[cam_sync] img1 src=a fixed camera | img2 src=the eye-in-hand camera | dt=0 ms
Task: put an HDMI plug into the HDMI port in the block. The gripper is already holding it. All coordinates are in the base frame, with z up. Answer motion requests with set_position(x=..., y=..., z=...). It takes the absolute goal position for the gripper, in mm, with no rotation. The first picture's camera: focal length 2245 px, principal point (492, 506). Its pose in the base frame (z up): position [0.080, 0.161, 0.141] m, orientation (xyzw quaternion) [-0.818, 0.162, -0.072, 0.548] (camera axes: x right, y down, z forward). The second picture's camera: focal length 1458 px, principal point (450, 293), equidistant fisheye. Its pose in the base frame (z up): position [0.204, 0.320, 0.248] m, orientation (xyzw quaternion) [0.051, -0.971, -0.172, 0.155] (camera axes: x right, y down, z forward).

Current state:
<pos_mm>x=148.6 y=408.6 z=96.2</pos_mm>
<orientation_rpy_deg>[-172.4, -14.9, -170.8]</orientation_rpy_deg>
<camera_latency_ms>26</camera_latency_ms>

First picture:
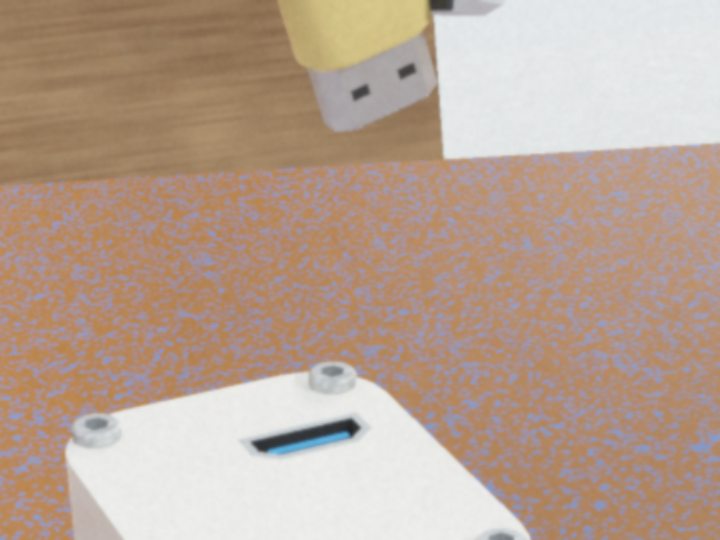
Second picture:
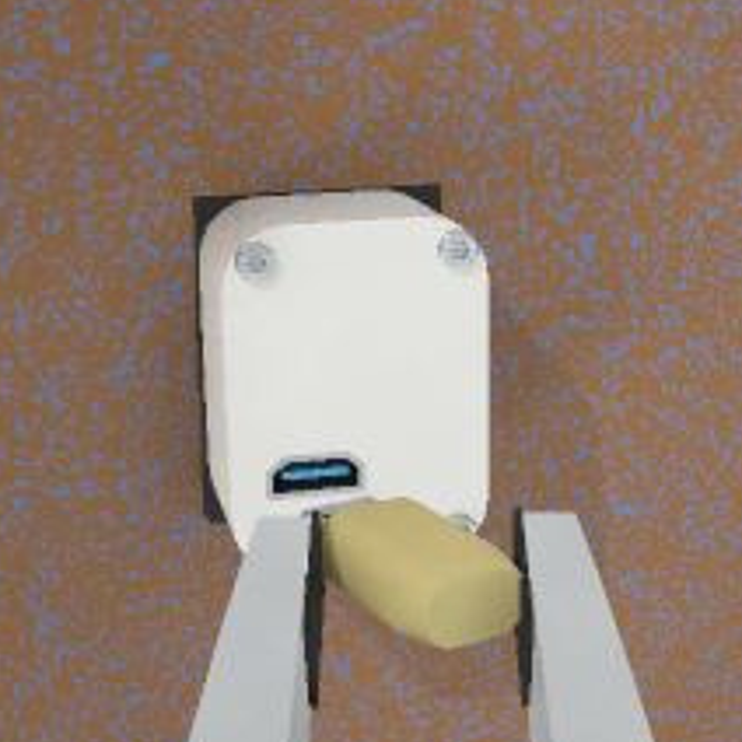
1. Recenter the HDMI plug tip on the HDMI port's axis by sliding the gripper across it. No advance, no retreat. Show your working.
Now at x=148.6 y=408.6 z=96.2
Move by x=-8.0 y=10.5 z=1.7
x: 148.6 - 8.0 = 140.6
y: 408.6 + 10.5 = 419.1
z: 96.2 + 1.7 = 97.9
Answer: set_position(x=140.6, y=419.1, z=97.9)

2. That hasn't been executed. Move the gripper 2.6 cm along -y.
set_position(x=148.6, y=382.6, z=96.2)
